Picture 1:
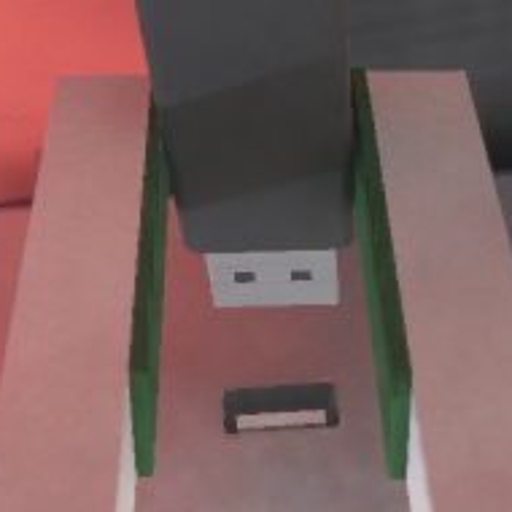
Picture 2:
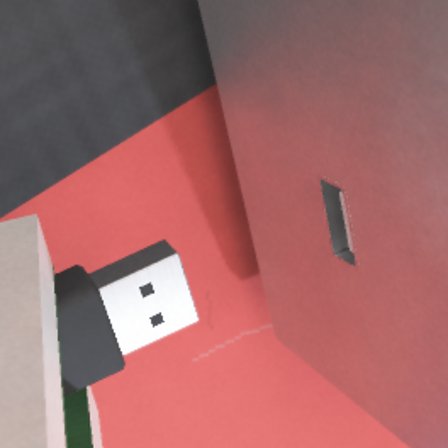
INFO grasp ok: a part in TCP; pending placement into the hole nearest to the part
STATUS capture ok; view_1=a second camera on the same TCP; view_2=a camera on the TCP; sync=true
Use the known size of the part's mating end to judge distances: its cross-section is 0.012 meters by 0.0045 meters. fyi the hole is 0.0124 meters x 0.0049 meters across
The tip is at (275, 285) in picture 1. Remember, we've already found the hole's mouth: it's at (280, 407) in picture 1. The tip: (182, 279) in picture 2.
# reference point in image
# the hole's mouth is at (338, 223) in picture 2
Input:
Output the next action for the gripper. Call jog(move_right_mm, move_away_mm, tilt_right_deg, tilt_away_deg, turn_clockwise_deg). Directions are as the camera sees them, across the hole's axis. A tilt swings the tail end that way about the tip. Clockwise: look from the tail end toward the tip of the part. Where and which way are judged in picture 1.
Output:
jog(0.4, -3.0, 3, -3, -4)

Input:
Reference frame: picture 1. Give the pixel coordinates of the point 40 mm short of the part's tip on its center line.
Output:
(244, 21)

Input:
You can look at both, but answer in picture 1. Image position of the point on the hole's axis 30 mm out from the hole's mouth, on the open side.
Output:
(280, 277)

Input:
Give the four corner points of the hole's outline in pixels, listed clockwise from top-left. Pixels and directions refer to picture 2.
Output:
(319, 178), (342, 189), (356, 267), (334, 254)

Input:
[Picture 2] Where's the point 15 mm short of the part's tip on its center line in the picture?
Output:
(84, 324)

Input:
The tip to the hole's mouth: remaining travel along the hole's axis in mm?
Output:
22.5 mm

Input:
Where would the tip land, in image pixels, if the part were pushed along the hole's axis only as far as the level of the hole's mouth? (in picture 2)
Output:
(324, 216)

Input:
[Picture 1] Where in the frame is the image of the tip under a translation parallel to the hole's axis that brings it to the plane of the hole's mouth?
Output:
(276, 381)

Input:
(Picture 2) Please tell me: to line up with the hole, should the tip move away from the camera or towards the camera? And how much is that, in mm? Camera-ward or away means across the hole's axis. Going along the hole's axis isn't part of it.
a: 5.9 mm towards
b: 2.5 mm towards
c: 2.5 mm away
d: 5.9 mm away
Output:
b

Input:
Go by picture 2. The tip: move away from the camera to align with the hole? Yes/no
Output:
no
